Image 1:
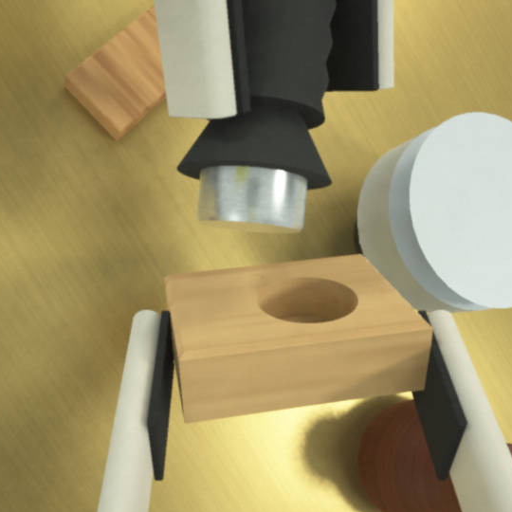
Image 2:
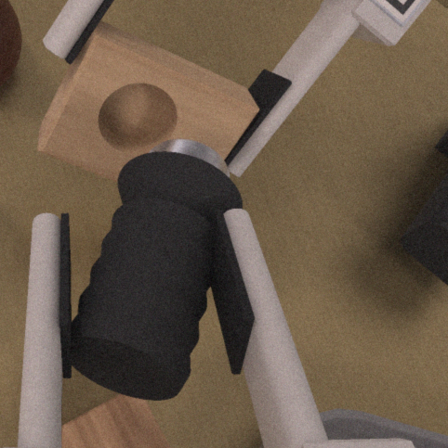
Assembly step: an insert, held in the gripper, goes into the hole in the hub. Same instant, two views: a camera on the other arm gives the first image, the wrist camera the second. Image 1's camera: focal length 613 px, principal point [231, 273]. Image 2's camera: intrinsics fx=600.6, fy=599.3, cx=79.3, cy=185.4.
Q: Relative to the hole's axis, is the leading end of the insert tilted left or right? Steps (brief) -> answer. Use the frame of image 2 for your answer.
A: Leading end at [187, 168]
50 mm back along its center line: [132, 334]
If it were straight, that would be at [230, 304]
The difference has a component of 103.6 px left
At about 4.97 px/mm, that's 103.6 / 4.97 = 20.8 mm
Its back end leans asin(20.8 / 50) = 25° that way, so its leading end points right
Answer: right

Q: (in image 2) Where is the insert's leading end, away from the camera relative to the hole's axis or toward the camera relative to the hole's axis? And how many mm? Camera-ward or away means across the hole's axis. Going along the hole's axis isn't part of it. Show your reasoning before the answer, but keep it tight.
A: Image 2: leading end at [187, 168], hole at [137, 119]
Image 1: leading end at [249, 227], hole at [306, 298]
Let g be the gap along the axis, d the offset away from image 2's camera, and s the offset to the right in image 2
s ≈ 9.7 mm
In image 2 it looks 15.2 mm out along the axis: 0.46 g + 0.88 d - 0.05 s = 15.2
In image 1 it looks 14.5 mm out along the axis: 0.89 g + 0.24 d - 0.39 s = 14.5
Solving: g = 18.3 mm, d = 8.2 mm
Answer: away, 8.2 mm

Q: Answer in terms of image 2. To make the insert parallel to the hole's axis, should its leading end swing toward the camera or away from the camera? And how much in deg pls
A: away, 10°
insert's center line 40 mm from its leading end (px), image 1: [267, 34]
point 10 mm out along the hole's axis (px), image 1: [307, 257]
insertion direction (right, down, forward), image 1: [0.04, 0.91, 0.42]
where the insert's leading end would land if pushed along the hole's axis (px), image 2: [177, 134]
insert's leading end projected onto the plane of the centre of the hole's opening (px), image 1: [251, 306]

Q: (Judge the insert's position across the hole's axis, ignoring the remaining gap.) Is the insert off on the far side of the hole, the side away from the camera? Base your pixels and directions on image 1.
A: No

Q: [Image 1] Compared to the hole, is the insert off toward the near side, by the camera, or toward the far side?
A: Toward the near side, 3.4 mm.

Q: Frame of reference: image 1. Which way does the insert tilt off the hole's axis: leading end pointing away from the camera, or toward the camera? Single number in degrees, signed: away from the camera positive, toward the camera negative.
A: -26

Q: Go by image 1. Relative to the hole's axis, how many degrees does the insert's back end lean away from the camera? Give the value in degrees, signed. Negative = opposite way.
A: 26
